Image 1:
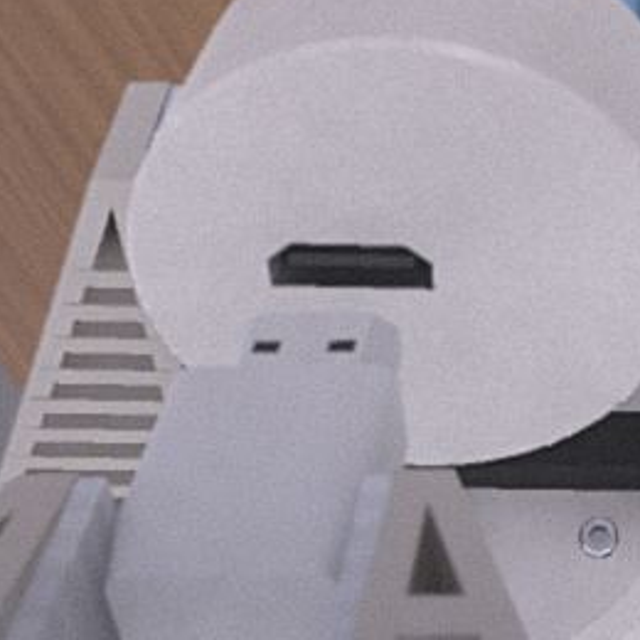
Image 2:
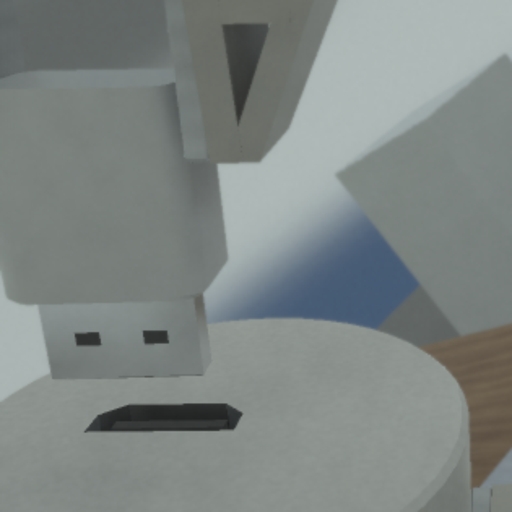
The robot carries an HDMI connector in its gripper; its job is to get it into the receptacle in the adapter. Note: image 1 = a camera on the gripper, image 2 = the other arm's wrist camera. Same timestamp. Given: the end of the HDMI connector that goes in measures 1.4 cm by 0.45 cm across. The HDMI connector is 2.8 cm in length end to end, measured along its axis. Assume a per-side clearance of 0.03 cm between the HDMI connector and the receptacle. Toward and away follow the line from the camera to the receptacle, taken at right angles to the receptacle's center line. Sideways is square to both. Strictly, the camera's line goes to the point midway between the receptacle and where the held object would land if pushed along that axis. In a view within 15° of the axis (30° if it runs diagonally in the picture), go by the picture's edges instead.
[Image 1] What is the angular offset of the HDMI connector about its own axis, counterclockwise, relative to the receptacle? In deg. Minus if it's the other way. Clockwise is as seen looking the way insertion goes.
2
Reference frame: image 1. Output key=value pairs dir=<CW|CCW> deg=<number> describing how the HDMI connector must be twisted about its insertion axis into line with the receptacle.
dir=CW deg=2
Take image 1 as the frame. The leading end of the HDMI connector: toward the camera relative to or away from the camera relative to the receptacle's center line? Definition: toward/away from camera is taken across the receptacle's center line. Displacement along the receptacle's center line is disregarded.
away
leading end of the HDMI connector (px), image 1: (319, 330)
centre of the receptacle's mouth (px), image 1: (350, 266)
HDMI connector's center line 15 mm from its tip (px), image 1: (276, 467)
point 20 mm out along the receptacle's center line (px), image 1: (299, 438)
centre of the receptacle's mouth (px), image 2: (168, 417)
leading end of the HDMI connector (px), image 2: (137, 367)
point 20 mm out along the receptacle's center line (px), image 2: (140, 230)
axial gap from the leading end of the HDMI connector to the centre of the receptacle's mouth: 6 mm
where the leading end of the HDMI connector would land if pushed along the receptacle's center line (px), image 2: (146, 426)
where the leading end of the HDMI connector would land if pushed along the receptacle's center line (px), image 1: (334, 279)
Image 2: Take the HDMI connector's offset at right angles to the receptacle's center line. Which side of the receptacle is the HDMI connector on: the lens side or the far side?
the lens side
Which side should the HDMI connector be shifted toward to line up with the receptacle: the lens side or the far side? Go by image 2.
the far side
